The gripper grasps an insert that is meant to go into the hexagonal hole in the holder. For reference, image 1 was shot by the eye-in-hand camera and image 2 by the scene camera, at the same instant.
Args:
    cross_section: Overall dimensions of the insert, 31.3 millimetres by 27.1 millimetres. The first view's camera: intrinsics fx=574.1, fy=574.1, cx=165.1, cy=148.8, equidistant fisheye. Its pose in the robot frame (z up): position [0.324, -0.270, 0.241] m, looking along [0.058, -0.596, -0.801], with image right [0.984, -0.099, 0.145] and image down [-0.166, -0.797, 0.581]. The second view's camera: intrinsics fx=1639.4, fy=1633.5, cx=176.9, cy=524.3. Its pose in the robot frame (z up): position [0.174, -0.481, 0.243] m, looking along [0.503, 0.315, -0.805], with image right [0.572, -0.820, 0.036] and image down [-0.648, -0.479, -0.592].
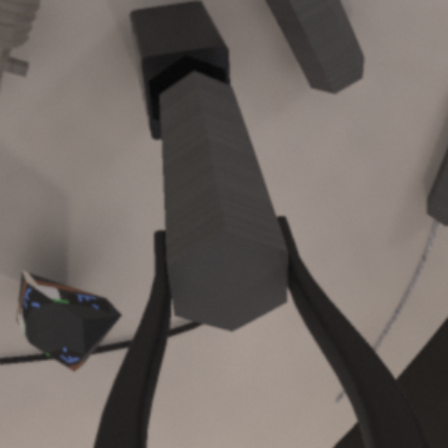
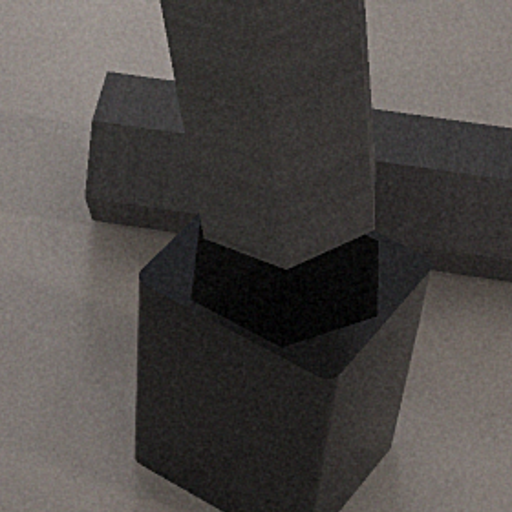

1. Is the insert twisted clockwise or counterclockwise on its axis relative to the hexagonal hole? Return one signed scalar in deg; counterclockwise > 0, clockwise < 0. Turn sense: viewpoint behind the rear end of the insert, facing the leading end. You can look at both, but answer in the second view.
0
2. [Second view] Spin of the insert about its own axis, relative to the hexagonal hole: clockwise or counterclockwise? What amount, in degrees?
0 deg
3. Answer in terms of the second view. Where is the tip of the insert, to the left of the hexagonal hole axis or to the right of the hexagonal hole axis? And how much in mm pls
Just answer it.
left, 1 mm
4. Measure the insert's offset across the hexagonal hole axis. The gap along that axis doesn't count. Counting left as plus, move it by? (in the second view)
-1 mm
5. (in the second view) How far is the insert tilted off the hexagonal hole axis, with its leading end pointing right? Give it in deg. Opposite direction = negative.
11
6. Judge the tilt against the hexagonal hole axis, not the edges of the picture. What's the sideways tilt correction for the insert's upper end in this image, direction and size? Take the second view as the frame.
Right, 11°
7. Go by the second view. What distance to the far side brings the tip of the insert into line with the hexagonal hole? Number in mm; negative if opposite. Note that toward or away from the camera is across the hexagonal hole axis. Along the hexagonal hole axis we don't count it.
-2
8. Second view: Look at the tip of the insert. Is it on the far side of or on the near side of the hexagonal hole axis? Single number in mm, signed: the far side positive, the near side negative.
2
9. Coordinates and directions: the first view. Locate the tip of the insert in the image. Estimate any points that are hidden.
(197, 109)
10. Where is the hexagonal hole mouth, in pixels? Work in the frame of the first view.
(188, 94)
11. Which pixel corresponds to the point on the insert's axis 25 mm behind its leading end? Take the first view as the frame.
(203, 139)
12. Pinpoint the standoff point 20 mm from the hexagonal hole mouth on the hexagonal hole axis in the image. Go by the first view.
(198, 121)
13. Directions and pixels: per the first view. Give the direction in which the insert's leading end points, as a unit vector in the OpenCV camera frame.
[-0.03, -0.47, 0.88]
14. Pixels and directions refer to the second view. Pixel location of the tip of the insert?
(290, 200)
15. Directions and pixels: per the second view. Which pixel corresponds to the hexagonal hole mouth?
(286, 269)
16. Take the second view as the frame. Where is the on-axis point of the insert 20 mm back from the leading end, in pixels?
(278, 102)
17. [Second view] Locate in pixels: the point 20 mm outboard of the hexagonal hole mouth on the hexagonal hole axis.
(297, 179)
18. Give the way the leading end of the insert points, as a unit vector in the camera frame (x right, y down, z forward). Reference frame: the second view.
[0.15, 0.59, 0.80]
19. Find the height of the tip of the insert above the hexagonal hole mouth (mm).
14 mm
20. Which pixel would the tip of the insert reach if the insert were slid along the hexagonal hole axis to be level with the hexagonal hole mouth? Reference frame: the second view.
(282, 262)
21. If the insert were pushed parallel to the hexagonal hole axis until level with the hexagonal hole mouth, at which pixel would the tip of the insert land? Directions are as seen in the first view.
(191, 91)
